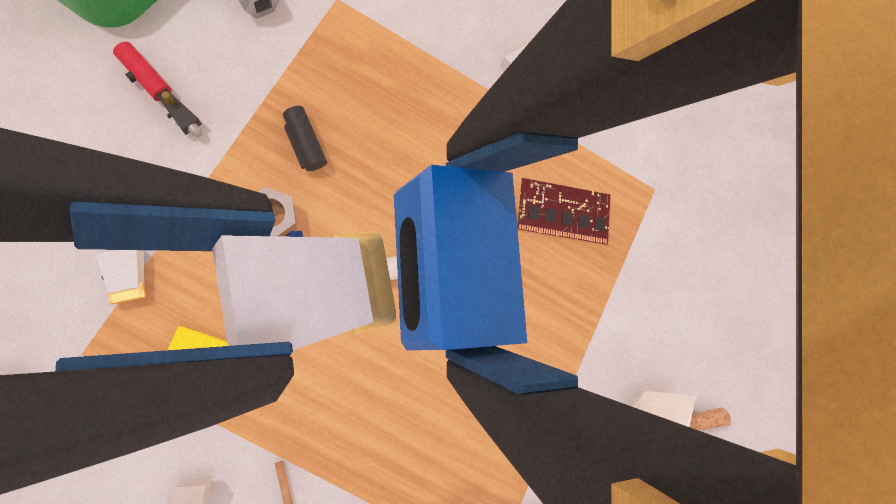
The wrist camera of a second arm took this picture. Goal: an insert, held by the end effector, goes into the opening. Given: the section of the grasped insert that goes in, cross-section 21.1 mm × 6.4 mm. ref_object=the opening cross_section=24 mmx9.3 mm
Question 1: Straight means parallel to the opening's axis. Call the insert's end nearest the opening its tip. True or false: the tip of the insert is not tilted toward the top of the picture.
False
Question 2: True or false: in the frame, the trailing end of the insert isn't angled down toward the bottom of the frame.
False
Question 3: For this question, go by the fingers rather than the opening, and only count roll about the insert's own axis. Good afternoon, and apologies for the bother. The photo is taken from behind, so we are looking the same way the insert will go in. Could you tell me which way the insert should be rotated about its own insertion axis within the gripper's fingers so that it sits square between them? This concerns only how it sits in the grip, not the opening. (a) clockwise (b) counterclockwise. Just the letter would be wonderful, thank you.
b
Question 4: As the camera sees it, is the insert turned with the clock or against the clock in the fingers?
with
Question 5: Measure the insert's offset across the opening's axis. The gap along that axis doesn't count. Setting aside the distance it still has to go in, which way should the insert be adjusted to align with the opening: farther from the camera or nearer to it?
Nearer
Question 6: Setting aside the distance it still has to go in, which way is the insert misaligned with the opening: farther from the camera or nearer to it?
Farther
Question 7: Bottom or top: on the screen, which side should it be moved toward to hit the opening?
top
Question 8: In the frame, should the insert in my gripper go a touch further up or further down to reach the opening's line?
up
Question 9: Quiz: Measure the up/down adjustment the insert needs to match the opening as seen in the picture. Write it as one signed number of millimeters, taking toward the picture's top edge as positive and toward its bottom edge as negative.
+0.9 mm
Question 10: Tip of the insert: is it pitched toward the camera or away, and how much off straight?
Away, 5°
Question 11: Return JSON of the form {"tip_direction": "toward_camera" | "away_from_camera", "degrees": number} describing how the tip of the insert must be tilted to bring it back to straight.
{"tip_direction": "toward_camera", "degrees": 5}
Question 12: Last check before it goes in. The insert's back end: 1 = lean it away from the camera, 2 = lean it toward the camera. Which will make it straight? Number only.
1
